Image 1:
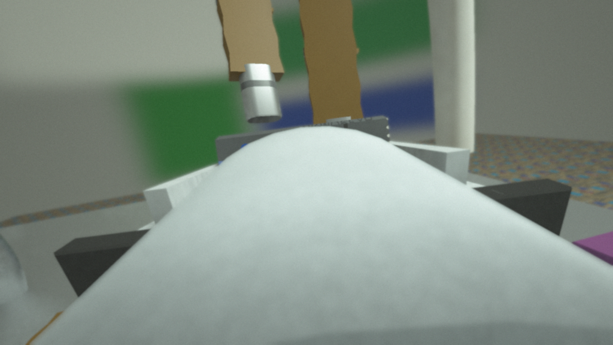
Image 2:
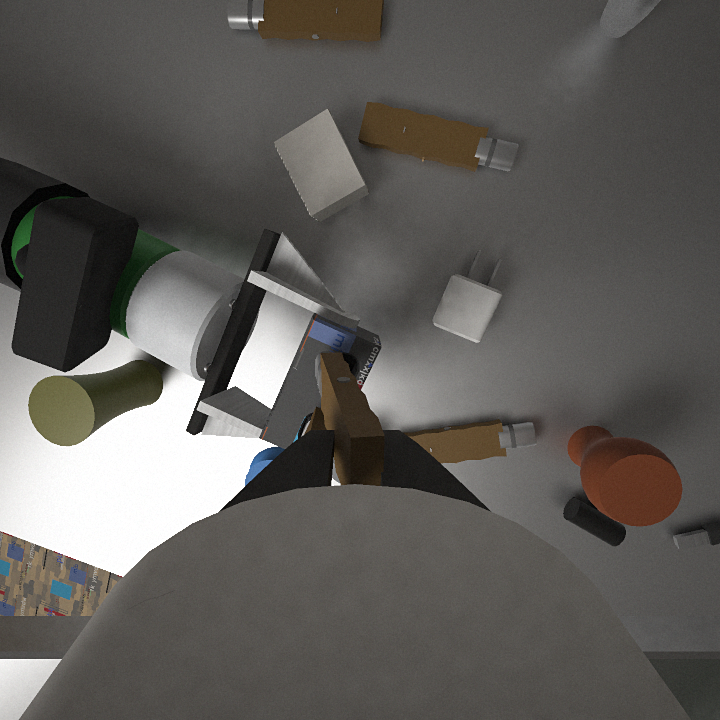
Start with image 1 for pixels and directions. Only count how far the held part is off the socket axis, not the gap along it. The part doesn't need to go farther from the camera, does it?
Yes, it does.

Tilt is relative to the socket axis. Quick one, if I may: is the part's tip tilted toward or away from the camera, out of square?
Toward

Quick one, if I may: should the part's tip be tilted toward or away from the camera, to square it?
Away

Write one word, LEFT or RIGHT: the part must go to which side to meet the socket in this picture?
RIGHT

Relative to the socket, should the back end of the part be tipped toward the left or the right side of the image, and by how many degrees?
Toward the right side, 2 degrees

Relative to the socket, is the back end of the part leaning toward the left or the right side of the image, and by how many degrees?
Toward the left side, 2 degrees

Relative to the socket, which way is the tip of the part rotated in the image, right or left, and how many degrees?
Right, 2 degrees
